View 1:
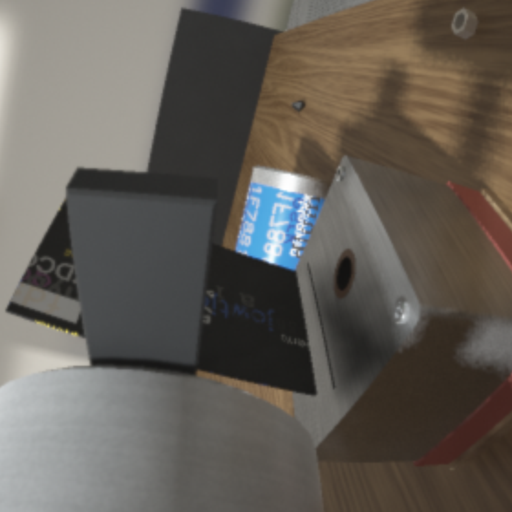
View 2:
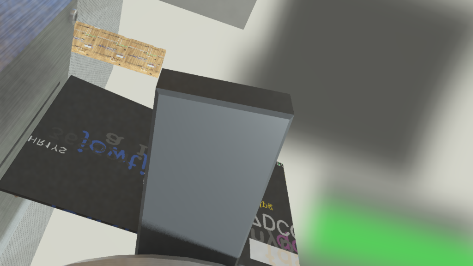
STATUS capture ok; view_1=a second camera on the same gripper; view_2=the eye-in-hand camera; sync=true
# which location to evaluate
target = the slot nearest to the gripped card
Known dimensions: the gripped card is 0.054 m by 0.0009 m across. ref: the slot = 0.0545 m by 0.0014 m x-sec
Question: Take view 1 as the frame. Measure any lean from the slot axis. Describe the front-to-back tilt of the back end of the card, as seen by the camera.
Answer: Leaning toward the camera
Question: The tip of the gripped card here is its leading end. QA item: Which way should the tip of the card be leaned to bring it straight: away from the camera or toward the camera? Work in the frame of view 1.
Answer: The tip should be leaned 5.8° toward the camera.
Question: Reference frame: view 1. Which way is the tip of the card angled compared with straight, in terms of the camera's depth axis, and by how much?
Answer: Away from the camera, 5.8°
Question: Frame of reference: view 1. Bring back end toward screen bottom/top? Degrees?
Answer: Toward screen bottom, 6.3°
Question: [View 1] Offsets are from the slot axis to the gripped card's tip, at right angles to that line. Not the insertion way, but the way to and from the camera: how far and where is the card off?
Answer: 2.7 mm too far from the camera
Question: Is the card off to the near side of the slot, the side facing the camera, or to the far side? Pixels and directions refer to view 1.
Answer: far
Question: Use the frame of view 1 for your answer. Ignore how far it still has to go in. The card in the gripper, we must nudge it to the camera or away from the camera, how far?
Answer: To the camera, 2.7 mm.
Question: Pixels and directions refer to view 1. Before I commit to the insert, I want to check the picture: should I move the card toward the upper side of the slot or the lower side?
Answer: Move it toward the upper side in the picture.
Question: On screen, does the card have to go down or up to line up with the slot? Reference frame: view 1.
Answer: Up
